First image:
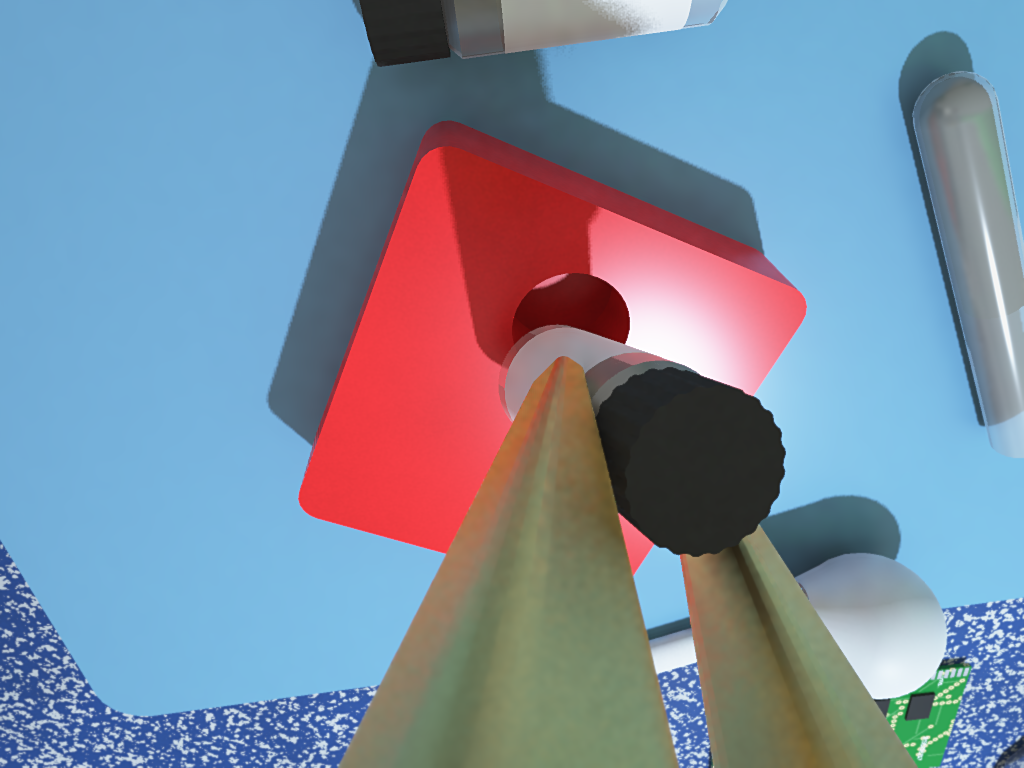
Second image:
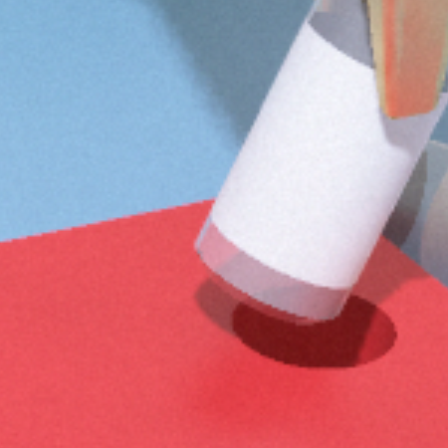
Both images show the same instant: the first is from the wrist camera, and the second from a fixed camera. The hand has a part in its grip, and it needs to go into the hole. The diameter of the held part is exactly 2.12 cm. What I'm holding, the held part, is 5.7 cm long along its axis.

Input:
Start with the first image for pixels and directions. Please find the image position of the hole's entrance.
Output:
(571, 328)

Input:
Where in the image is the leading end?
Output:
(551, 380)

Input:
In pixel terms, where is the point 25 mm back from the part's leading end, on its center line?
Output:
(601, 410)

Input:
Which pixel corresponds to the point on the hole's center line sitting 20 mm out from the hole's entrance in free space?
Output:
(587, 381)

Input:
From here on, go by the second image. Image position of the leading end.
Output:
(261, 289)

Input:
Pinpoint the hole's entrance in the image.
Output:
(314, 326)

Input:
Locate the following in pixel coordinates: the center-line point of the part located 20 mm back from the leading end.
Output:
(326, 159)

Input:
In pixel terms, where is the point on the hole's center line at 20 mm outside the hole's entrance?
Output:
(328, 194)

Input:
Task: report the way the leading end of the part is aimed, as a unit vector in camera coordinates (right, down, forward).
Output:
[-0.43, 0.87, 0.24]

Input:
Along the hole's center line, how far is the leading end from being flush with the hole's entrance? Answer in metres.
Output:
0.0069 m

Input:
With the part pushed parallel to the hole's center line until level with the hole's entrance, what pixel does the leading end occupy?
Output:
(257, 334)

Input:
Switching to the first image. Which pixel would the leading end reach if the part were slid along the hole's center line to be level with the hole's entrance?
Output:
(547, 363)

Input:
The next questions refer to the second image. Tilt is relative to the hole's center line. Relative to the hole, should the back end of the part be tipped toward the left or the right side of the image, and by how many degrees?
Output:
Toward the left side, 20 degrees

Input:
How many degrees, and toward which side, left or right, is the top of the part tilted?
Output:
20 degrees, right

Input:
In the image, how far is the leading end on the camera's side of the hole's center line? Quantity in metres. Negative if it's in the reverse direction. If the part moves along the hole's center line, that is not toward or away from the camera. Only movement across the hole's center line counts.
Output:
+0.0038

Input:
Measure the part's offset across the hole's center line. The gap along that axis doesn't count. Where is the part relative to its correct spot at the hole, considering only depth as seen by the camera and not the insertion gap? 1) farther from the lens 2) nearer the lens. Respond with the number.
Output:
2

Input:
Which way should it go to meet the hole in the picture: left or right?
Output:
Right

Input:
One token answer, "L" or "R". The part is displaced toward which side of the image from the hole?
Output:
L

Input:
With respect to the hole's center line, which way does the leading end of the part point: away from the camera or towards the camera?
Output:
towards

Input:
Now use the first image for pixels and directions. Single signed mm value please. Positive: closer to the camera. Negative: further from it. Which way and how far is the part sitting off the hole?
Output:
-5.8

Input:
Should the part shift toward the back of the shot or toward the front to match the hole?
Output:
Toward the front
